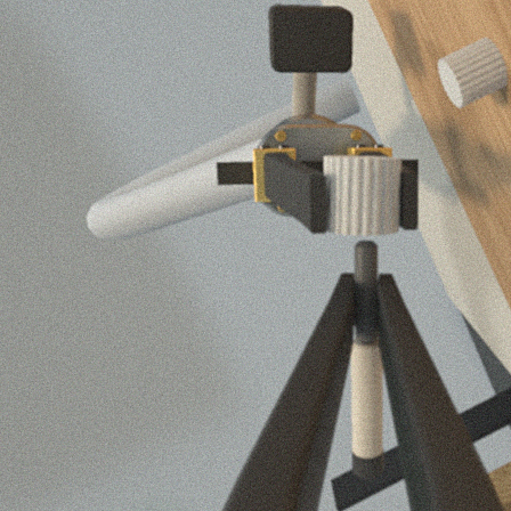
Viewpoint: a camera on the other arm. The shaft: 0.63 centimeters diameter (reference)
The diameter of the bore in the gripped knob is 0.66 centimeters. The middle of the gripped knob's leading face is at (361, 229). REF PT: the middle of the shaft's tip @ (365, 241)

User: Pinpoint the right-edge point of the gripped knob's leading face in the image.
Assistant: (395, 230)
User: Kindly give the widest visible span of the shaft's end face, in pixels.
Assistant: 16
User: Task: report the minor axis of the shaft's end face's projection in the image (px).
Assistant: 3
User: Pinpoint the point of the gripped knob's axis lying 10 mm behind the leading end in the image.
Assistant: (362, 191)
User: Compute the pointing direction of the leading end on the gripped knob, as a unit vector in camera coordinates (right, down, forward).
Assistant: [-0.03, 0.99, 0.17]
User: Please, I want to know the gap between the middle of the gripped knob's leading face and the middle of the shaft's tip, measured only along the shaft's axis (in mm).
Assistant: 3.2
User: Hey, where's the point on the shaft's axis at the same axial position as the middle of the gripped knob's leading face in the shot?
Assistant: (365, 229)
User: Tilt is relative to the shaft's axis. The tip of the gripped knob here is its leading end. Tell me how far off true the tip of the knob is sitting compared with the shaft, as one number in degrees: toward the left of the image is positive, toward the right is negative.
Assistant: 2.0°
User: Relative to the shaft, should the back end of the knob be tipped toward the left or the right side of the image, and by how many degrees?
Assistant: Toward the left side, 2.0 degrees
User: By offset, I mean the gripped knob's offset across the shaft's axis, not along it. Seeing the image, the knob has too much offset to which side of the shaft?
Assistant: The left
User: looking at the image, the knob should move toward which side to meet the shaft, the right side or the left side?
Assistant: the right side
